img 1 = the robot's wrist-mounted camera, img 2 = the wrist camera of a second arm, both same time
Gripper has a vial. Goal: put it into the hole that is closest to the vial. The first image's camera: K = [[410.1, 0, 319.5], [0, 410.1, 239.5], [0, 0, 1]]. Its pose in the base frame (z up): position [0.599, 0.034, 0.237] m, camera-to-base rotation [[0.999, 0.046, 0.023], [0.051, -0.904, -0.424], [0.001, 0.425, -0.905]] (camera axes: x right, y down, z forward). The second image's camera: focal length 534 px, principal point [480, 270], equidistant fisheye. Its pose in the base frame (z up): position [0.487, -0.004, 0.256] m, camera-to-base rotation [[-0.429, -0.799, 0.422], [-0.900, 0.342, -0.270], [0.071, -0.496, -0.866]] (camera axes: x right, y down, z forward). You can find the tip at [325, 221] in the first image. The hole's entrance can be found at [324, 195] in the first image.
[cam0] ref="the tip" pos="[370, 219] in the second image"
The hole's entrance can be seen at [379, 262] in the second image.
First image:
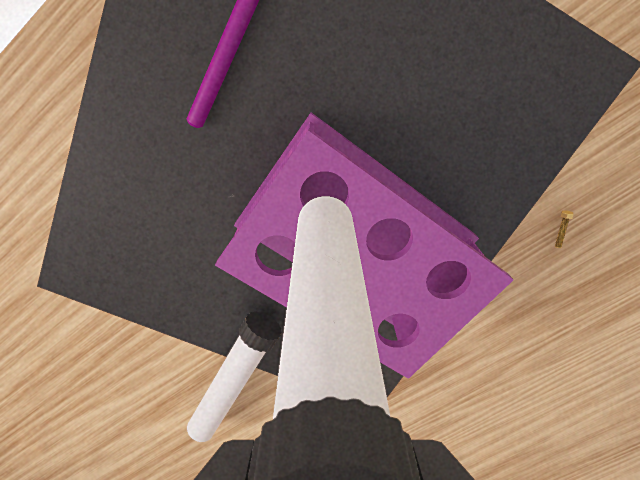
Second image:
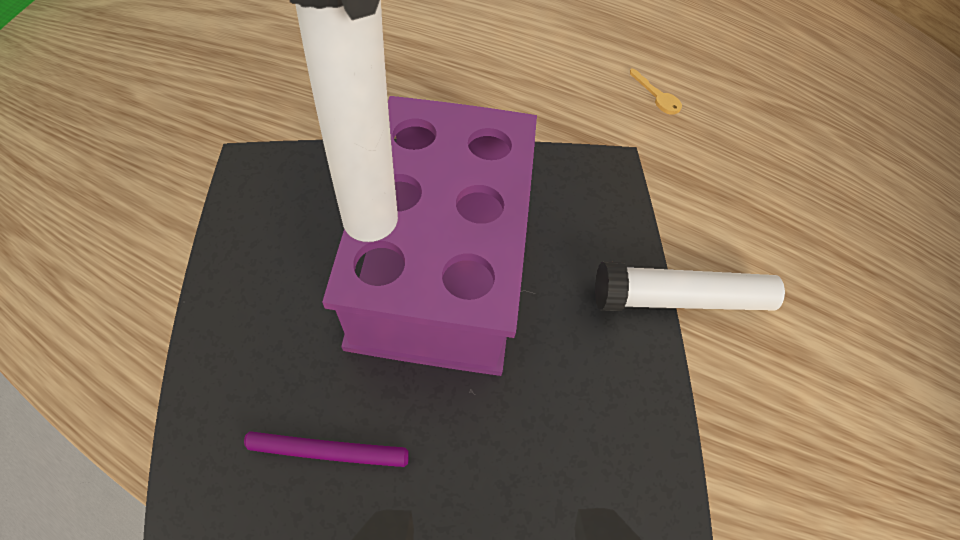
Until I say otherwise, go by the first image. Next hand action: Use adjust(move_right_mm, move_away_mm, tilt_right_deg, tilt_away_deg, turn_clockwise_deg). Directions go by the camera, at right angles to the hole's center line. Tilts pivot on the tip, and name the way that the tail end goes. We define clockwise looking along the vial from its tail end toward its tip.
adjust(0.0, 0.5, 0, 0, 0)
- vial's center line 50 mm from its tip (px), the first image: [327, 289]
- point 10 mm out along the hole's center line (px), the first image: [324, 202]
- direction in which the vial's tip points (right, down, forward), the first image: [0.00, -0.42, 0.91]
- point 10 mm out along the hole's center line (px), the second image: [376, 250]
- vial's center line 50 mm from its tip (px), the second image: [355, 126]
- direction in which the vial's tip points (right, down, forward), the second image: [-0.07, 0.49, 0.87]
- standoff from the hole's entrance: 33 mm
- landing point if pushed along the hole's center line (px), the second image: [378, 263]
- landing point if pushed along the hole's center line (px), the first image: [324, 194]
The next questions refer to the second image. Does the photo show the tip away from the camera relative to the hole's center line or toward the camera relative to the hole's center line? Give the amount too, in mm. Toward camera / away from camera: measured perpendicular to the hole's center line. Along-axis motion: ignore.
0 mm
